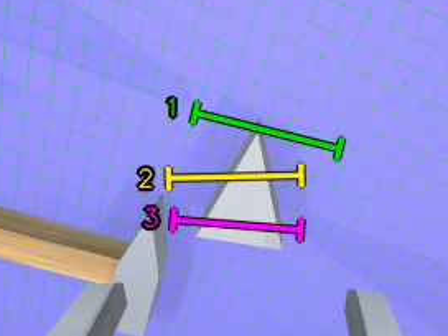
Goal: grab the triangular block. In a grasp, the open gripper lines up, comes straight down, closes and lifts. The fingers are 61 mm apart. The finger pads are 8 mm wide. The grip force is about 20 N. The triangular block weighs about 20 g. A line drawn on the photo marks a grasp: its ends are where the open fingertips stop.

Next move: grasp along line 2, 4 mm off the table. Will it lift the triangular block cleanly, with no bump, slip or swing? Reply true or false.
true
